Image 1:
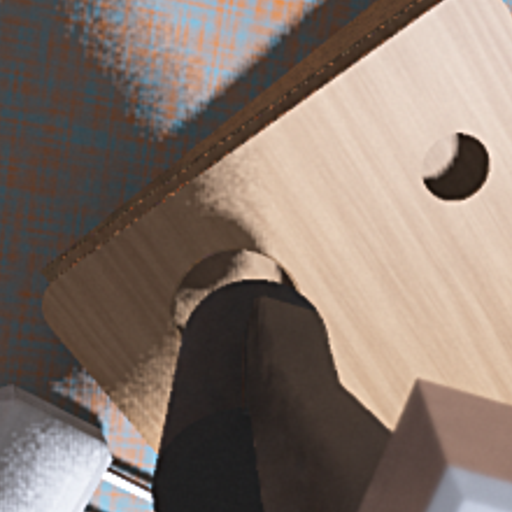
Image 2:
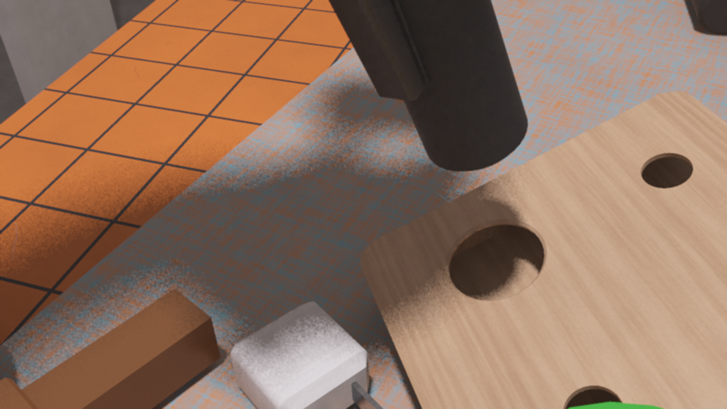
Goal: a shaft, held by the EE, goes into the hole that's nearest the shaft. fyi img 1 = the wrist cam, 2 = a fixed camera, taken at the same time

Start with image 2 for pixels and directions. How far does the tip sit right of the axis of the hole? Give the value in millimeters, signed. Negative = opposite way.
6
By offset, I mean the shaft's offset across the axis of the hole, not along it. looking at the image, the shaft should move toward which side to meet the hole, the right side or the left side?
the left side
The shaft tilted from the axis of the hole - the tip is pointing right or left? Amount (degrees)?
0 degrees
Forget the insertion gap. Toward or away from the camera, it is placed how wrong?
Too far away from the camera
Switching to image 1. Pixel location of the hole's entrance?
[237, 312]
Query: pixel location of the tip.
[255, 345]
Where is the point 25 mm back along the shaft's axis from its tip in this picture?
[253, 411]
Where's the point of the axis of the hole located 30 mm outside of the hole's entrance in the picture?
[234, 373]
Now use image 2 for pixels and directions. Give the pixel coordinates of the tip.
[478, 139]
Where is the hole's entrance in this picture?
[494, 258]
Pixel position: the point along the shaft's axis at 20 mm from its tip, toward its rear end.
[453, 73]
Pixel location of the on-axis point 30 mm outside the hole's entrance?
[463, 180]
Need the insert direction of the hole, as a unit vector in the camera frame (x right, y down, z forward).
[0.35, 0.66, 0.66]
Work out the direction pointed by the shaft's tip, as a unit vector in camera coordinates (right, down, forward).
[0.36, 0.67, 0.65]
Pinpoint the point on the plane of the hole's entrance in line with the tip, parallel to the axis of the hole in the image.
[512, 235]
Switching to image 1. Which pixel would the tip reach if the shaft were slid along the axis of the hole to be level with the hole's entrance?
[254, 276]
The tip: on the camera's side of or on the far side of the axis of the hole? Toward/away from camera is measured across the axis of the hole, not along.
Camera's side
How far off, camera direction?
8 mm too close to the camera.
